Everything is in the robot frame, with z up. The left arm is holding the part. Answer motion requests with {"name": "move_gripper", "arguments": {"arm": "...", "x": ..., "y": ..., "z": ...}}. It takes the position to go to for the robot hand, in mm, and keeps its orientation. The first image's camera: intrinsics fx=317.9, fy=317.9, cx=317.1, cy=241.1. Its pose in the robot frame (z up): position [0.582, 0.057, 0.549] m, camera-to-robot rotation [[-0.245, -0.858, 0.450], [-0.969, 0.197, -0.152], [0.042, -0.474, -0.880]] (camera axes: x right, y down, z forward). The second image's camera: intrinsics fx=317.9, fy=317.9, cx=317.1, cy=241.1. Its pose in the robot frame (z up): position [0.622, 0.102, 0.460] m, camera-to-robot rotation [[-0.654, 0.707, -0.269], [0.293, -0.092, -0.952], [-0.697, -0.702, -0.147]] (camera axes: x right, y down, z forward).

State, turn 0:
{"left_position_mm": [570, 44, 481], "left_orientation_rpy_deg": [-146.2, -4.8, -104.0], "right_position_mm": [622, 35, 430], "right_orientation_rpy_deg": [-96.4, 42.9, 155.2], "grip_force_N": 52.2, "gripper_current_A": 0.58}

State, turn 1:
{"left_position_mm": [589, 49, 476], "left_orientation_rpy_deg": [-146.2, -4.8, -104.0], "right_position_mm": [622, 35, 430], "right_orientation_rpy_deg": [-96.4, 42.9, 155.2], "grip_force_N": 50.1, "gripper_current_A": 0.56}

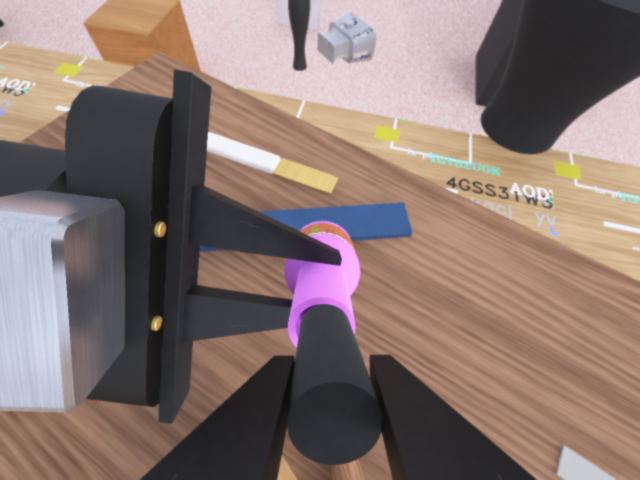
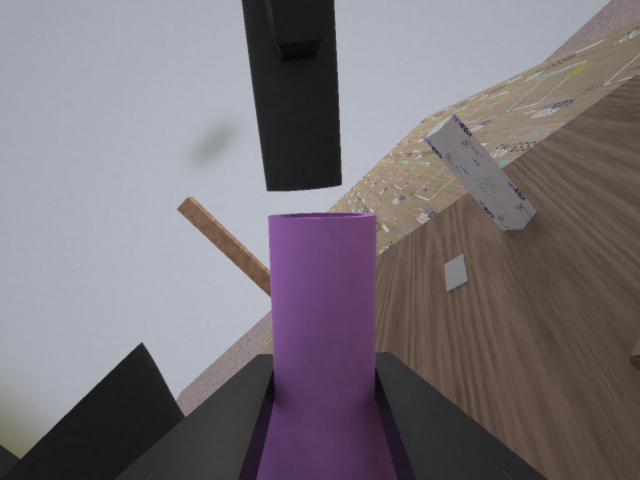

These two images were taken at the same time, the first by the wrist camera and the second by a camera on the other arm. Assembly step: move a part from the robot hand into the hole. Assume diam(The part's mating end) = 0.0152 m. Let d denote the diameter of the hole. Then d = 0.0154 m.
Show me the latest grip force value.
50.1 N
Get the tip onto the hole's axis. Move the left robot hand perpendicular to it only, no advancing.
{"name": "move_gripper", "arguments": {"arm": "left", "x": 587, "y": 50, "z": 474}}
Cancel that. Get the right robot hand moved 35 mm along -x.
{"name": "move_gripper", "arguments": {"arm": "right", "x": 587, "y": 35, "z": 430}}
